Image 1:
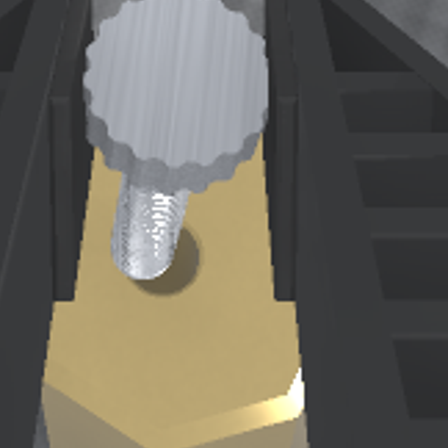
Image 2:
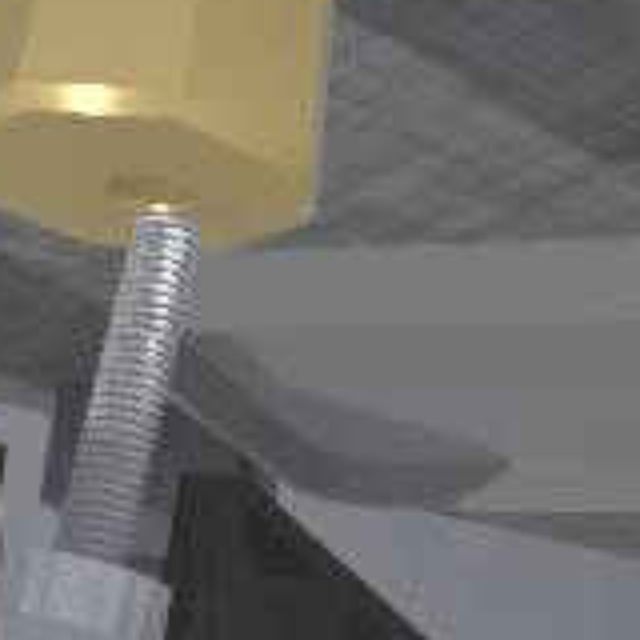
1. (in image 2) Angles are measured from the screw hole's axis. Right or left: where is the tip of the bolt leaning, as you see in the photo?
right
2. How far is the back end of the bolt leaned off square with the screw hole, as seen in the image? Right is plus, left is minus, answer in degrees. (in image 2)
-5°
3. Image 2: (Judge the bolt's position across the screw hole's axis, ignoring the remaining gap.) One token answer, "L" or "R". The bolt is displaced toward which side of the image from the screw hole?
R
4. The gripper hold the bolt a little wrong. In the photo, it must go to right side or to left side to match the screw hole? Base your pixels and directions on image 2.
Left side
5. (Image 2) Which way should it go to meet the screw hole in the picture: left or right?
Left
